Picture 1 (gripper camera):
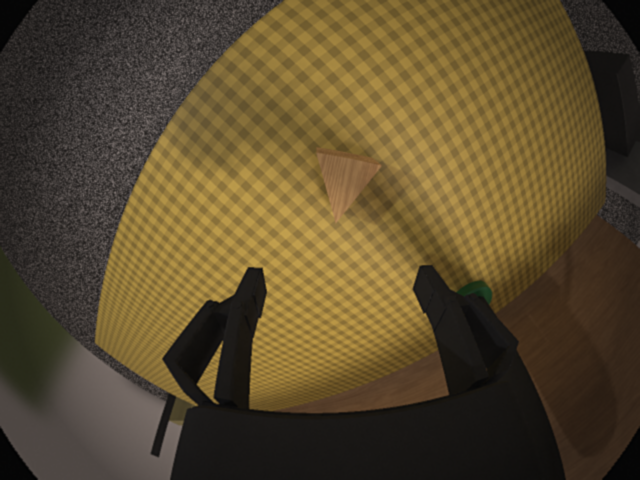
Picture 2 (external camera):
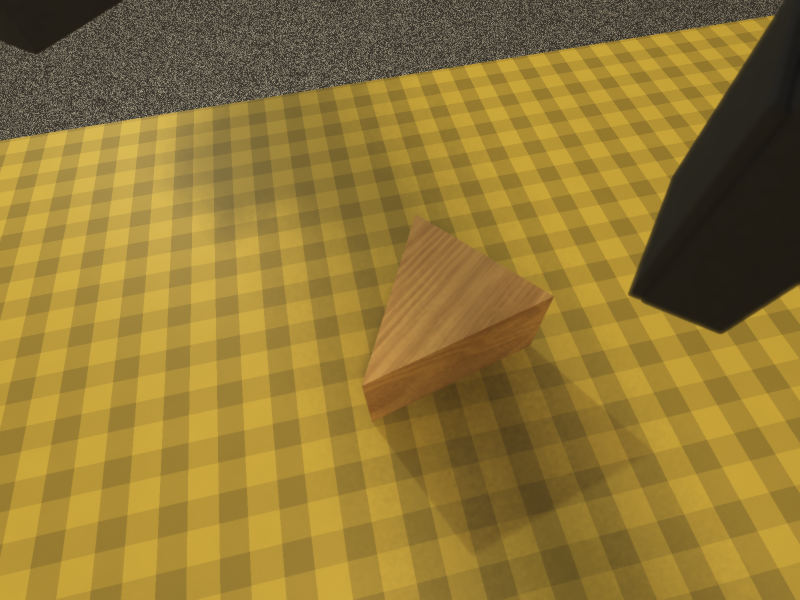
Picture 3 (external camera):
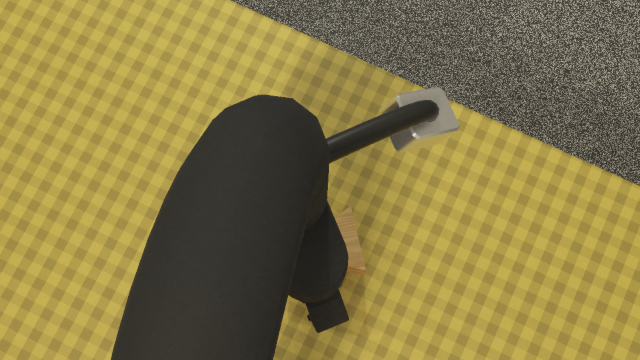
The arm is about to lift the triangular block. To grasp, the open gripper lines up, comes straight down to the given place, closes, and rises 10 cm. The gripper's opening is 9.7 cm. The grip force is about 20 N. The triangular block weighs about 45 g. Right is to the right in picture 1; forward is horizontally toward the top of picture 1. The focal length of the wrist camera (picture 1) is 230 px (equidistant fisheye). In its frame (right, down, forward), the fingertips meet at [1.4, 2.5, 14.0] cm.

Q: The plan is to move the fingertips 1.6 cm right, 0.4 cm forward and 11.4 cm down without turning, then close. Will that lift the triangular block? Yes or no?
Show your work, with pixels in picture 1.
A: Open fingertips: [301, 204] and [392, 205]
Their height above the table: 1.7 cm
Way in: clear.
The fingers overlap it by 2.1 cm from their tips.
Width at the pads: 1.7 cm
Once gripped, the pads press on it about 25° from head-on.
Weight: about 45 g
Center of mass: [342, 176], 3.1 cm horizontally from the middle of where it's gripped
The pads can hold that.
Answer: Yes

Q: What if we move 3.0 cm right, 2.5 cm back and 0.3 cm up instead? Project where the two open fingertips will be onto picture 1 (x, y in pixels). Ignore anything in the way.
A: [314, 311] and [444, 303]

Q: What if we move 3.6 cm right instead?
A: [323, 280] and [459, 274]
